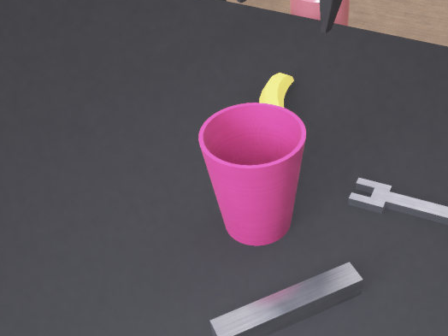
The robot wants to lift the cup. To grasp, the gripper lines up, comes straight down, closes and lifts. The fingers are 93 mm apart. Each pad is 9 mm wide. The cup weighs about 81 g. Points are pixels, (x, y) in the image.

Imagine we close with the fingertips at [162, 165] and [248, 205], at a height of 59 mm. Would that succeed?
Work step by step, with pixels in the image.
Way in: a finger hits the cup at [249, 165].
Answer: No
